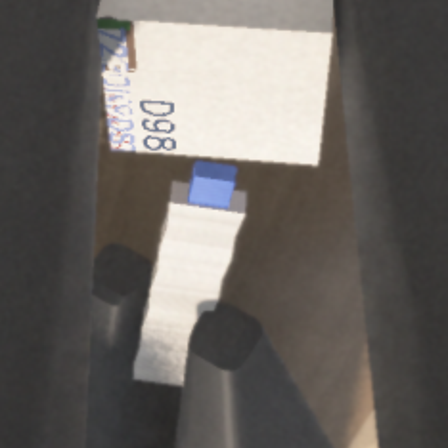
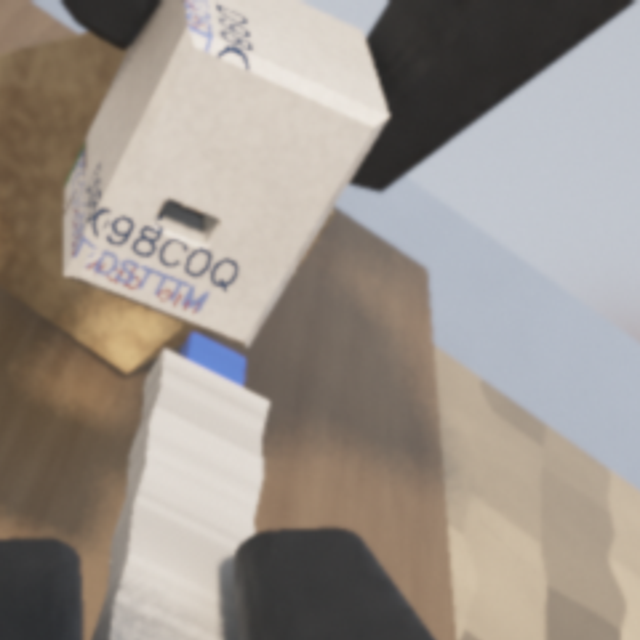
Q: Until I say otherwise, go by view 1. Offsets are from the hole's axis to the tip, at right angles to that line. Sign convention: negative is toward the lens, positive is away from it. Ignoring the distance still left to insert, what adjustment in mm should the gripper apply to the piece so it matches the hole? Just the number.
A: 1

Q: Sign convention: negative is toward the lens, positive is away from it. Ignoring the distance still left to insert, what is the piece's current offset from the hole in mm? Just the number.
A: -1

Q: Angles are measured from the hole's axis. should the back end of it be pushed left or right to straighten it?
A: right

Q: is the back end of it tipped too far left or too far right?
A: left

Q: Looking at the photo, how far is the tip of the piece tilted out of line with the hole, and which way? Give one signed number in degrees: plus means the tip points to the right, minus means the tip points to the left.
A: 8.9°
